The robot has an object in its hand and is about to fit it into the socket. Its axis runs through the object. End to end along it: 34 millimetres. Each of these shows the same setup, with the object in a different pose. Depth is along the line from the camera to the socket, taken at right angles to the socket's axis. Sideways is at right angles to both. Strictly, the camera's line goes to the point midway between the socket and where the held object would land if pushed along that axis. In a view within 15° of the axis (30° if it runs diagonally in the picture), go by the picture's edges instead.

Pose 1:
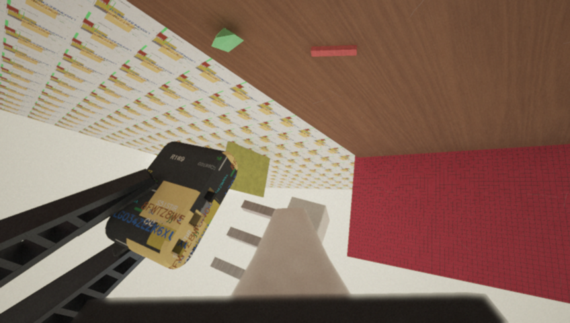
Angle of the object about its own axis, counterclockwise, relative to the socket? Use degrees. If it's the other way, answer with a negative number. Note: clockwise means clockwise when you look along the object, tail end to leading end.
0
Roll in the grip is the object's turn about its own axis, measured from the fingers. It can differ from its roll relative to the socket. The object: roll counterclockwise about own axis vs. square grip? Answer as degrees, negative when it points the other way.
32
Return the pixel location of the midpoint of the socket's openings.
(196, 219)
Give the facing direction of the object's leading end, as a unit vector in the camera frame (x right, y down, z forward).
[-0.89, -0.18, 0.41]

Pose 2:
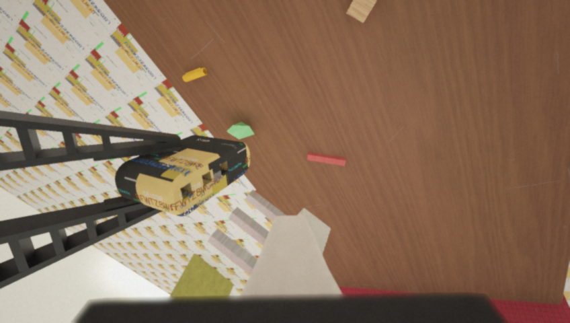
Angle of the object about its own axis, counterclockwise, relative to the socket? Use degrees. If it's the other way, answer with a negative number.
0
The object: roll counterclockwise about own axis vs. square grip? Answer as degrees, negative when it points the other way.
2
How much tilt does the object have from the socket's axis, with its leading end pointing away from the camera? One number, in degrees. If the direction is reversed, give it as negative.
-27
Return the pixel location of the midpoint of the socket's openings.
(208, 178)
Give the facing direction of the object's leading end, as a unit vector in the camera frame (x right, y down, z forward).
[-0.79, -0.61, 0.04]
